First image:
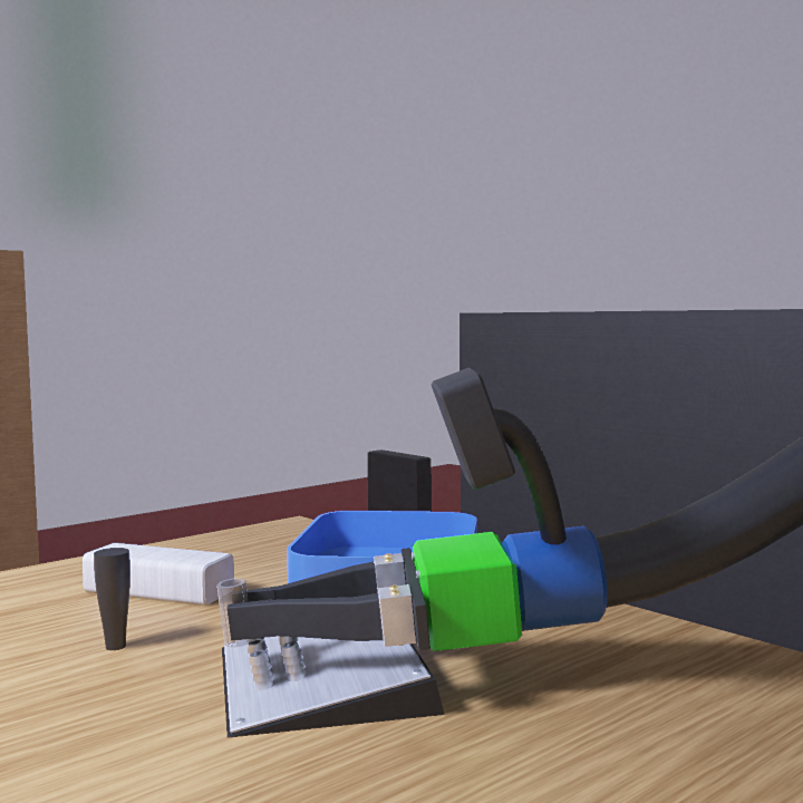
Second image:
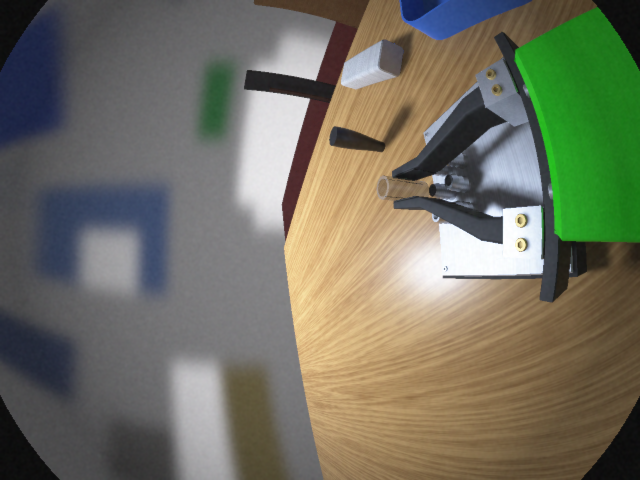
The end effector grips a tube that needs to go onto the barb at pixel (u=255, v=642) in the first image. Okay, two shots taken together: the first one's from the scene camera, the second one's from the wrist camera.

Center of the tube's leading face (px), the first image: [238, 641]
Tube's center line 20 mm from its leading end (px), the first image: [234, 607]
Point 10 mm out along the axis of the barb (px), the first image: [252, 625]
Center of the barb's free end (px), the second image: [432, 190]
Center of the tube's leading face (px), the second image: [422, 192]
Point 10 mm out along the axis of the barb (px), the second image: [420, 188]
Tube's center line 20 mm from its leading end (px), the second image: [400, 189]
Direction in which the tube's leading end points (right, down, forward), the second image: [0.97, 0.00, 0.25]
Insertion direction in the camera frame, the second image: [0.99, 0.01, 0.16]
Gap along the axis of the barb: 2.1 mm
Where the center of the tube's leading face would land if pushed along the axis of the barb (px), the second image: [424, 192]
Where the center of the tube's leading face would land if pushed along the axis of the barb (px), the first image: [239, 645]
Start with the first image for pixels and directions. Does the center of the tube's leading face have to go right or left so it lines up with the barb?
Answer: Right
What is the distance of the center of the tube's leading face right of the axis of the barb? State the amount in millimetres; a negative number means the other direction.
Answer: -9.0
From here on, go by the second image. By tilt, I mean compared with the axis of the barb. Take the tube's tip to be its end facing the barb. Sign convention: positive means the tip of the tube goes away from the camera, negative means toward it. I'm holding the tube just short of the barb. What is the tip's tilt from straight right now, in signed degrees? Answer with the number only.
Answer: 5
